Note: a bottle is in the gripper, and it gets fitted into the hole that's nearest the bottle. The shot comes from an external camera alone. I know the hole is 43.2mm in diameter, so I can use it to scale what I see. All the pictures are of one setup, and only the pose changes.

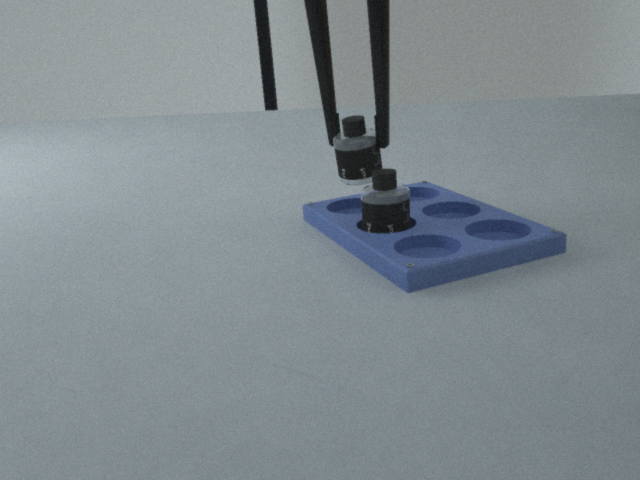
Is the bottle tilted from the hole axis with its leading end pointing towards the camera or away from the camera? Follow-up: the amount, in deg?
6° away
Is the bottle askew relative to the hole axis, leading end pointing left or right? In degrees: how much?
5° right
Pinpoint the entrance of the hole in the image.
(353, 205)
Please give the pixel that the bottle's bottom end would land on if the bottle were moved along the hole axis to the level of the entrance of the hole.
(363, 206)
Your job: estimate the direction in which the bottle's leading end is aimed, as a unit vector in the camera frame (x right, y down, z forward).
[0.16, 0.89, 0.43]

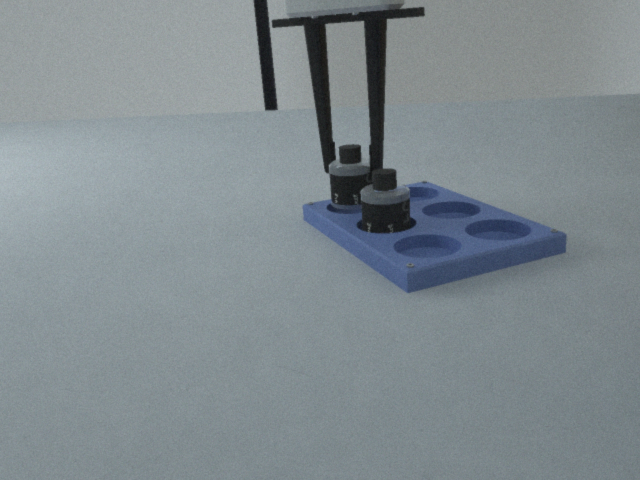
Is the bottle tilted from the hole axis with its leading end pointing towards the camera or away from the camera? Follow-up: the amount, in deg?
0°
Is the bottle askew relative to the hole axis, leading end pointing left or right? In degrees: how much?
0°
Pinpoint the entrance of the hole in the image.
(353, 205)
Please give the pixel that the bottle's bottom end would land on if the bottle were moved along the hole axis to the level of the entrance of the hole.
(353, 205)
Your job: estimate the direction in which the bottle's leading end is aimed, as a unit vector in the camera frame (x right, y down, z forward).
[0.08, 0.94, 0.34]

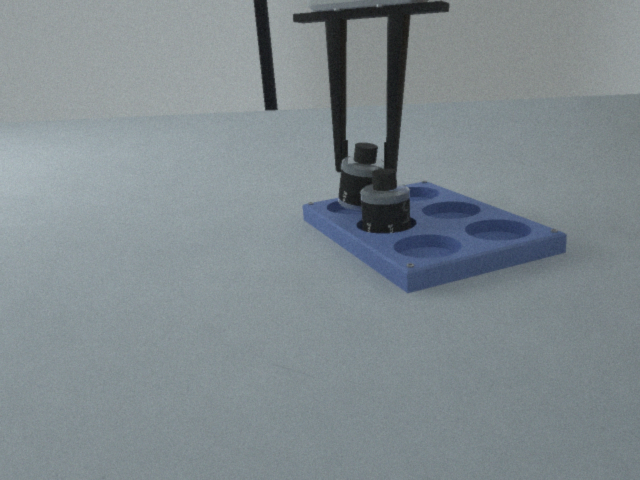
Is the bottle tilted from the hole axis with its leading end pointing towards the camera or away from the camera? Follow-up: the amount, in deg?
4° away
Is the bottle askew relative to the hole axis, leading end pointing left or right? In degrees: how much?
9° left
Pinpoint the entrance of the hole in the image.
(353, 205)
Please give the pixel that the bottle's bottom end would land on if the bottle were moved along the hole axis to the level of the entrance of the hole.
(360, 209)
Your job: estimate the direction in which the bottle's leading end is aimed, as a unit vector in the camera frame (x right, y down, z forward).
[-0.08, 0.91, 0.41]

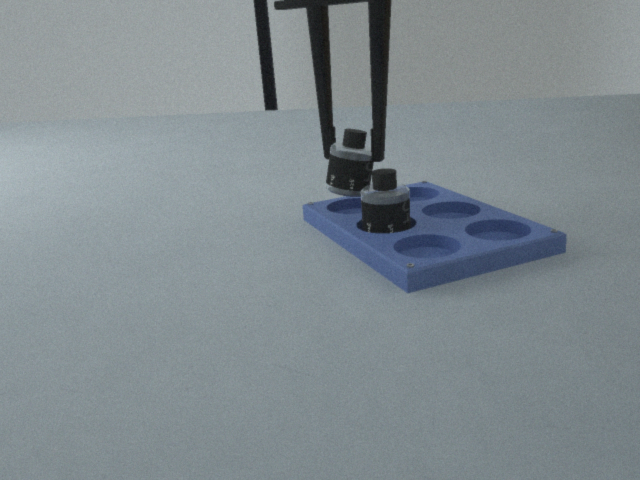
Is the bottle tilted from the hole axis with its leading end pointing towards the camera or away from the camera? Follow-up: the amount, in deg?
1° towards
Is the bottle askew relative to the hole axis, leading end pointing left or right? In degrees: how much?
12° left
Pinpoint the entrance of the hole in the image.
(353, 205)
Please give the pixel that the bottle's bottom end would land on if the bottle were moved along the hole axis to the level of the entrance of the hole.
(347, 208)
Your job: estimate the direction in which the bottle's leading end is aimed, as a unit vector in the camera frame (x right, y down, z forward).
[-0.13, 0.94, 0.32]

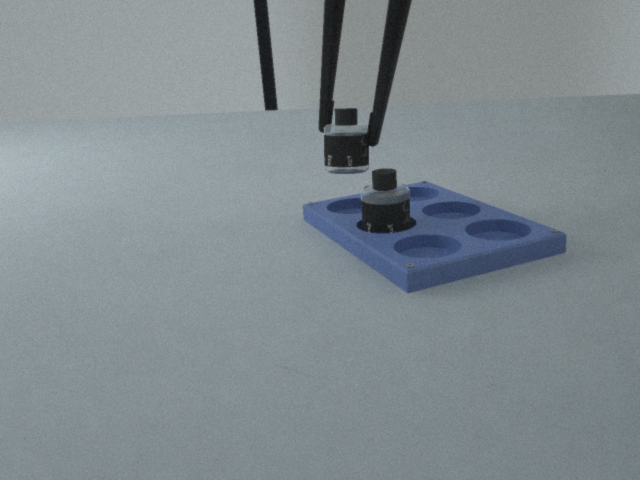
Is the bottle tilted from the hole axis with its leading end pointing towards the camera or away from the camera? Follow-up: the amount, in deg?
6° towards
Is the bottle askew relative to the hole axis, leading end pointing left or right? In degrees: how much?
3° left
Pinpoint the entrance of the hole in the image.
(353, 205)
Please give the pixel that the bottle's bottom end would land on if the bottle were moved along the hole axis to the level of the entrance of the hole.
(349, 207)
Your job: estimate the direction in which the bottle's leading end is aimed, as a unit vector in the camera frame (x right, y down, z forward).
[0.02, 0.97, 0.24]

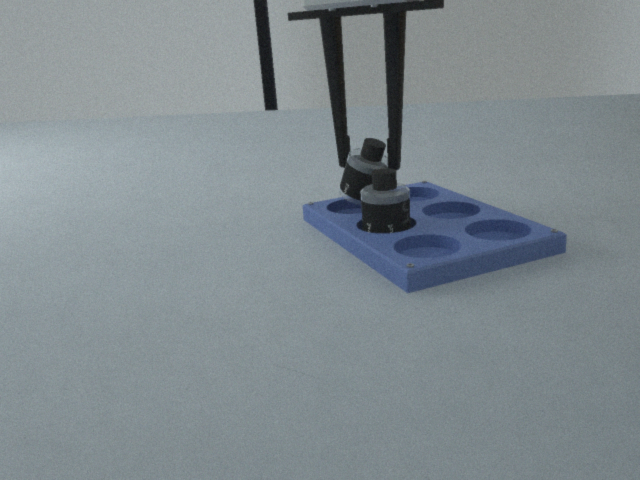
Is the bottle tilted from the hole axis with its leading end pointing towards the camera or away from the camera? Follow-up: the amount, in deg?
11° away
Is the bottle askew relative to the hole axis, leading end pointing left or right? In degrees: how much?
18° left
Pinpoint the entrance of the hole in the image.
(353, 205)
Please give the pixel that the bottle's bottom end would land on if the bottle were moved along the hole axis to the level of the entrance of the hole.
(359, 203)
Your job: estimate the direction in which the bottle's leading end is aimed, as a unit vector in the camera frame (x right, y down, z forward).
[-0.23, 0.83, 0.50]
